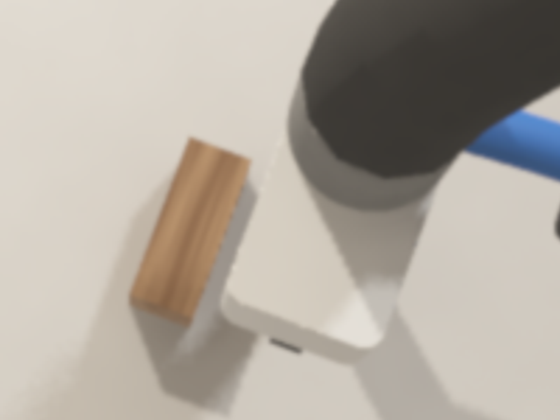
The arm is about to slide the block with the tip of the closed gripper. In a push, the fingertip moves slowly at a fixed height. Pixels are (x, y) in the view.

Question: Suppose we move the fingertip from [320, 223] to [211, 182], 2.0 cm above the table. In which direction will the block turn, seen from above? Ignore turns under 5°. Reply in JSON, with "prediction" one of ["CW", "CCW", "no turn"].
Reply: {"prediction": "CCW"}
